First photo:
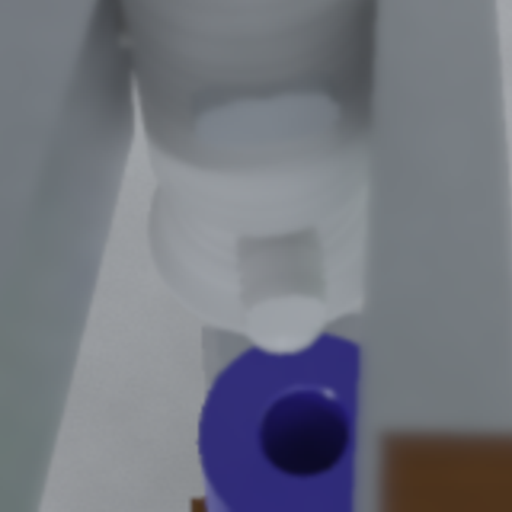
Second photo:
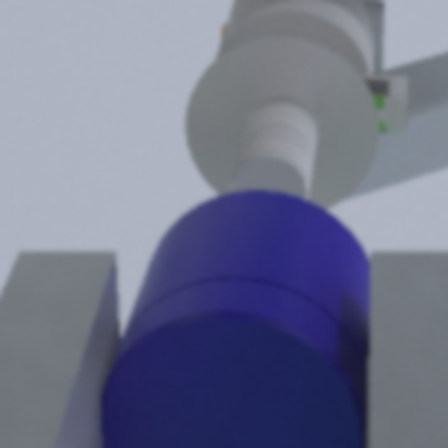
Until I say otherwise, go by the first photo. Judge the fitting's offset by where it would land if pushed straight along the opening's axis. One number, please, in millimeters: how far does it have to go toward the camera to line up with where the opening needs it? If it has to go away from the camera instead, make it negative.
+1.3 mm

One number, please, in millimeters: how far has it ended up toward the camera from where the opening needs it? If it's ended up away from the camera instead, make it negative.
-1.3 mm

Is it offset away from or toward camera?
Away

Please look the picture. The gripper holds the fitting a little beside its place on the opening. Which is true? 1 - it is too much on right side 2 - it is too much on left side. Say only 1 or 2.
2

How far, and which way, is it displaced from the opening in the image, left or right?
1.2 mm left

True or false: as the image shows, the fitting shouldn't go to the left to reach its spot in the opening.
True
